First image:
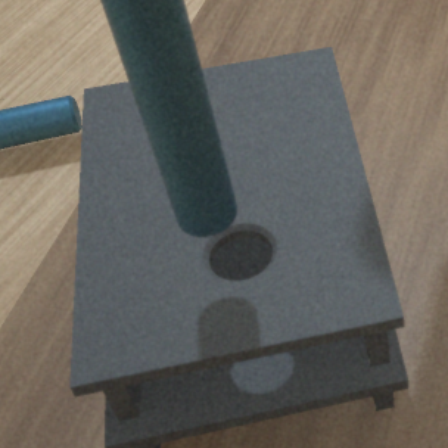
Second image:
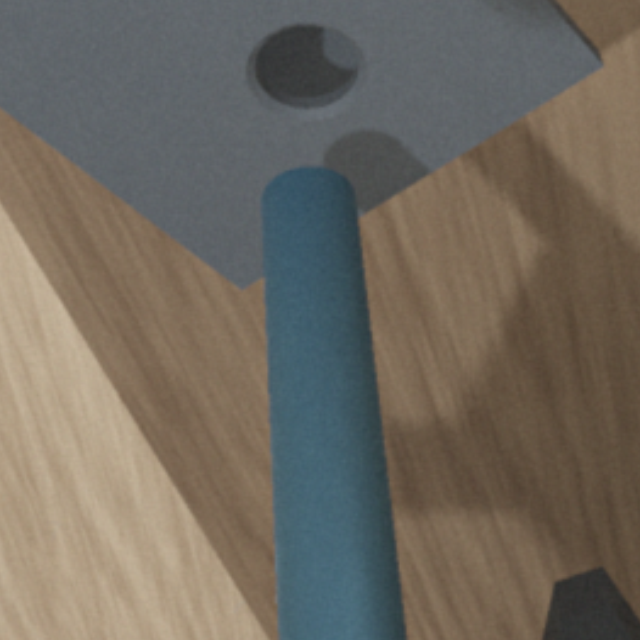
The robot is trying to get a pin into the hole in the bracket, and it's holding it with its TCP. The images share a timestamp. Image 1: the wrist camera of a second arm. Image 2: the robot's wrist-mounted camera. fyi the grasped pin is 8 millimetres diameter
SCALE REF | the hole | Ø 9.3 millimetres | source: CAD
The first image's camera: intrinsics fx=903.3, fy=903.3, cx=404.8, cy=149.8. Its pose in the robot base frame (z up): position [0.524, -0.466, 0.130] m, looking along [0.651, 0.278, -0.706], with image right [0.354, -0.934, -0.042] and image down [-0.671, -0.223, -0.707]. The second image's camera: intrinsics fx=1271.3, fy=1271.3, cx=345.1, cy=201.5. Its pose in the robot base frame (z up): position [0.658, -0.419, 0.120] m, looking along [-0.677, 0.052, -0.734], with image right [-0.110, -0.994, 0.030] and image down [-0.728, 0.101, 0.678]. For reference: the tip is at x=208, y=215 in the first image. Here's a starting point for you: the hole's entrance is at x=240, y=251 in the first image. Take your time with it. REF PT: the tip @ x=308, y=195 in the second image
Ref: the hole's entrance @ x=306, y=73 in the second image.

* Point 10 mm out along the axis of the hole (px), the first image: x=227, y=205
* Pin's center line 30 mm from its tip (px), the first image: x=156, y=45
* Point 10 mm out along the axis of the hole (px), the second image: x=307, y=146
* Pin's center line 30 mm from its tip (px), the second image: x=332, y=509
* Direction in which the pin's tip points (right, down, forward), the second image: [-0.08, -0.71, 0.70]
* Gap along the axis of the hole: 11.9 mm
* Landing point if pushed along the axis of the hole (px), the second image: x=306, y=107
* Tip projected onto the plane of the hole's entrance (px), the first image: x=224, y=270

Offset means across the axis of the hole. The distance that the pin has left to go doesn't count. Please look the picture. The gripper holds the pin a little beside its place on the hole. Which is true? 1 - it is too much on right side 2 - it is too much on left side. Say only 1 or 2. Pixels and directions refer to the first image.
2

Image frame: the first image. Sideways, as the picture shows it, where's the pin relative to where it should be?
Too far left

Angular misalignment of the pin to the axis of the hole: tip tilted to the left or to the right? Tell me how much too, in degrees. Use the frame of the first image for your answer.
0°

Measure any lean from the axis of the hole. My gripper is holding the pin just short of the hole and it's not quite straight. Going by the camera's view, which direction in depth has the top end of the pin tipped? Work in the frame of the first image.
Toward the camera

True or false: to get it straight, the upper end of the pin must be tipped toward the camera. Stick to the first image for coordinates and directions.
False

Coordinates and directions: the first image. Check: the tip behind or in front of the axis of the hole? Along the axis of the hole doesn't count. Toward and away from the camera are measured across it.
In front

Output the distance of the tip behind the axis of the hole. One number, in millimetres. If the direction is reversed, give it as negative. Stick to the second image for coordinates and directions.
3.8

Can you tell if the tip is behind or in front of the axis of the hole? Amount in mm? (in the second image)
Behind, 3.8 mm
